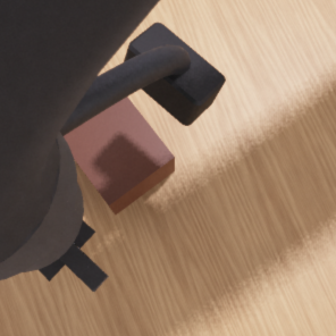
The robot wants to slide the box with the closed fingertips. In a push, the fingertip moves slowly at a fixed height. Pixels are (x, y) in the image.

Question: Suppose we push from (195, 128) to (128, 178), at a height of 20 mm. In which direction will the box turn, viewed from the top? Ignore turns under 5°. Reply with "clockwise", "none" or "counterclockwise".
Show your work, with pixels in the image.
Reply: In the image, it goes mostly left.
The center of mass is at (117, 152).
The push's line passes below the center of mass.
Pushing left, below the center of mass, turns it clockwise.
Answer: clockwise
